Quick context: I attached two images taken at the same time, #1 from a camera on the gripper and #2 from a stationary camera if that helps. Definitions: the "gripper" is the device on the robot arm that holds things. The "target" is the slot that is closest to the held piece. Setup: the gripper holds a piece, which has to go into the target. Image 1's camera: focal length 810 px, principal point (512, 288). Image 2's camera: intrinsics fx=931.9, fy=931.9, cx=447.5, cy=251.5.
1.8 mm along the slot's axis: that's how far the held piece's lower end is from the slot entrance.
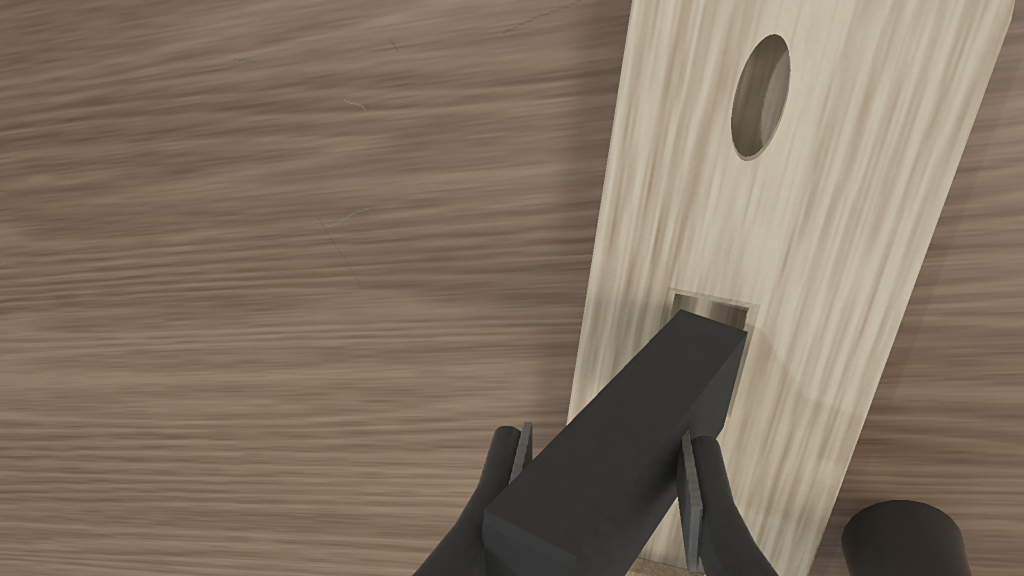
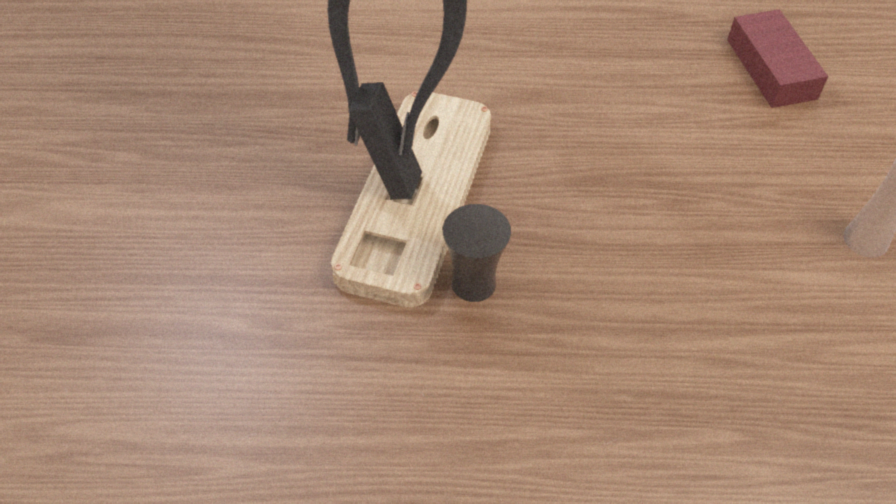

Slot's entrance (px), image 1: (699, 354)
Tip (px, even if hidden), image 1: (704, 366)
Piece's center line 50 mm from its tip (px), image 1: (581, 520)
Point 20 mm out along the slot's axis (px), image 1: (695, 414)
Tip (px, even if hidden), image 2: (407, 186)
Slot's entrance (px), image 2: (406, 186)
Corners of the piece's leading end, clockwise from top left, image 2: (403, 174), (421, 174), (411, 199), (393, 199)
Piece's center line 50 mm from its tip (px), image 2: (376, 120)
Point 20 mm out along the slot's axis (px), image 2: (405, 162)
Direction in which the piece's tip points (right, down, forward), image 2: [0.29, 0.64, 0.71]
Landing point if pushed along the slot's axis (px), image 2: (407, 188)
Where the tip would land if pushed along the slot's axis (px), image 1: (704, 361)
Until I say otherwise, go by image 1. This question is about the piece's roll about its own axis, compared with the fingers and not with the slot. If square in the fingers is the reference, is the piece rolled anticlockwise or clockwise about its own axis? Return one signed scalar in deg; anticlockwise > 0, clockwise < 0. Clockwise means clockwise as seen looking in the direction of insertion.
-7
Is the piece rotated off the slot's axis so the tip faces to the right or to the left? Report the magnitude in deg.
Right, 18°
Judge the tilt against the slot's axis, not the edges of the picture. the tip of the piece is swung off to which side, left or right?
right
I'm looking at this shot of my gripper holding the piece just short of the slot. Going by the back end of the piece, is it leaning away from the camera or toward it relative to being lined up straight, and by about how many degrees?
Toward the camera, 3°
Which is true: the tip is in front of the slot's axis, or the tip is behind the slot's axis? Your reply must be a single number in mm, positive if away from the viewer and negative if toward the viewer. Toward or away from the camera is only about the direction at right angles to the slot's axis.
1.6
